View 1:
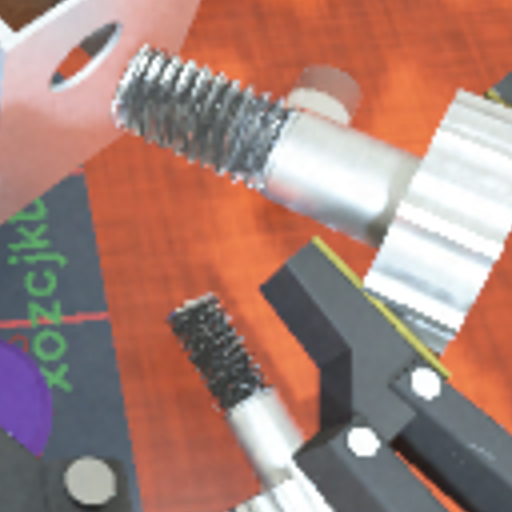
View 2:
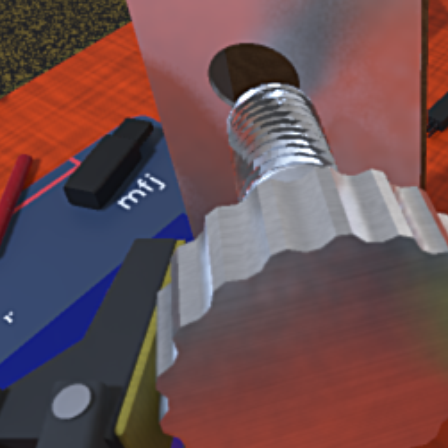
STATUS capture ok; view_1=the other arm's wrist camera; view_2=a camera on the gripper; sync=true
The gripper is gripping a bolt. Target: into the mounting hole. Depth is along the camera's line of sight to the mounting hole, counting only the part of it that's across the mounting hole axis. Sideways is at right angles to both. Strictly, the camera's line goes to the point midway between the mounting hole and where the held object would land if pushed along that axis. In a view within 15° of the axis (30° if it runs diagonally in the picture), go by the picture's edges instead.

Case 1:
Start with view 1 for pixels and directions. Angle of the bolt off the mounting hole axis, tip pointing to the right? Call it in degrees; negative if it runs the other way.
-21
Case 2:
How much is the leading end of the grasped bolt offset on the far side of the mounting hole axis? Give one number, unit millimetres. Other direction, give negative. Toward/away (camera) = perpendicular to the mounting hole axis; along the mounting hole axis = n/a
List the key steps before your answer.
View 1: tip at (131,84), mounting hole at (86,57)
View 2: tip at (272,121), mounting hole at (254,80)
Let g be the gap along the axis, d the offset away from view 1's camera, and s the offset to the right in view 1
s ≈ 2.9 mm
In view 1 it looks 10.7 mm out along the axis: 0.95 g + 0.3 d = 10.7
In view 2 it looks 6.4 mm across the axis (right is positive): 0.73 d + 0.69 s = 6.4
Solving: g = 9.4 mm, d = 6.0 mm
Final answer: 6.0
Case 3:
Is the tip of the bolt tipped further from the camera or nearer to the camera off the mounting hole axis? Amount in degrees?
2° further
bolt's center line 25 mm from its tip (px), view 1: (242,133)
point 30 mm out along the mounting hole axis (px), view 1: (186,161)
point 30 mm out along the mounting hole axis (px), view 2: (224,175)
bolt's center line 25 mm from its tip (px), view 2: (289,184)
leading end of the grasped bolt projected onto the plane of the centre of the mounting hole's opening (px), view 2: (279,94)
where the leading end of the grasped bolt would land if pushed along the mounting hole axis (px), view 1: (102,54)
